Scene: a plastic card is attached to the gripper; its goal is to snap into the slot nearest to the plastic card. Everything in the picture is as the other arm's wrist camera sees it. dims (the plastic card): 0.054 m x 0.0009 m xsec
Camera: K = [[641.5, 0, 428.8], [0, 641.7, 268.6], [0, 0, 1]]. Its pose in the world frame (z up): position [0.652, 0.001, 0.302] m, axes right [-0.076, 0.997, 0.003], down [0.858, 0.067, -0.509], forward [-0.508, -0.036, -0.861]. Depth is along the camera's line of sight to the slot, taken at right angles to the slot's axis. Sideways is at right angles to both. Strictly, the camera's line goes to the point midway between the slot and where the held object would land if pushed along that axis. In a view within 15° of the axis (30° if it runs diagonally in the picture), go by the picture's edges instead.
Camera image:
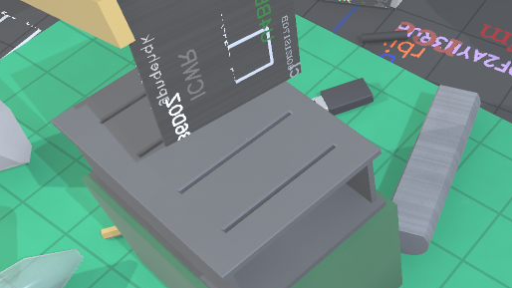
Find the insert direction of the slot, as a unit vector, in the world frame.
[0.00, 0.00, -1.00]

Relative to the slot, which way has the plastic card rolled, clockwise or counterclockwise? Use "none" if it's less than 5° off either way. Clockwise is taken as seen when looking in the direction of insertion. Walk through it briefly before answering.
Across its lower end, its midline runs from x=169, y=144 to x=297, y=73
Matched to the slot, that would run from x=170, y=145 to x=296, y=73
So it's rolled about 1° clockwise
=> none

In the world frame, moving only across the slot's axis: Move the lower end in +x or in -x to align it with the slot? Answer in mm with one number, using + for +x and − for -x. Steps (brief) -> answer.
Move right ≈ 6.2 mm, along [-0.43, 0.90, 0.00]
Move away from the camera ≈ -4.5 mm, along [-0.90, -0.43, 0.00]
x: 6.2 × -0.43 + -4.5 × -0.9 = 1.4 mm
=> 1.4

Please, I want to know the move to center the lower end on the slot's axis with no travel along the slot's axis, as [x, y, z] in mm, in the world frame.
[1.4, 7.5, 0.0]

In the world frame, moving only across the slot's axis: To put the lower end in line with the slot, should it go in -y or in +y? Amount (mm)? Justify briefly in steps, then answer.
Move right ≈ 6.2 mm, along [-0.43, 0.90, 0.00]
Move away from the camera ≈ -4.5 mm, along [-0.90, -0.43, 0.00]
y: 6.2 × 0.9 + -4.5 × -0.43 = 7.5 mm
=> +y, 7.5 mm

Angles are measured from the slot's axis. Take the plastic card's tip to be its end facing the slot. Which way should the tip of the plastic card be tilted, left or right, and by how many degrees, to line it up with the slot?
Right, 6 degrees

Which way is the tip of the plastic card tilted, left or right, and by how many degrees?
Left, 6 degrees

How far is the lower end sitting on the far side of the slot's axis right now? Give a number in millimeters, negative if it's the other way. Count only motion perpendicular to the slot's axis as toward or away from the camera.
4.5

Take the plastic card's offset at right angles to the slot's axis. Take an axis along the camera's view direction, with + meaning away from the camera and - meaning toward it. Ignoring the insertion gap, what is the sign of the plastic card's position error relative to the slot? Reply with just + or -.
+

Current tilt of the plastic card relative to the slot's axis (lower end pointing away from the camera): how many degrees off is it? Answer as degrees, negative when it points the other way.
-3
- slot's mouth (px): x=281, y=185
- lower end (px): x=237, y=107
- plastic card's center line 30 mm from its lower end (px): x=219, y=26
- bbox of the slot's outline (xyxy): [225, 144, 334, 230]
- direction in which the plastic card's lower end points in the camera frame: [-0.08, 0.58, 0.81]
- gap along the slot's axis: 38.7 mm
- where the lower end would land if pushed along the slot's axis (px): x=263, y=181
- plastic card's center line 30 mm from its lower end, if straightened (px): x=210, y=31
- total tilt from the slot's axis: 6°
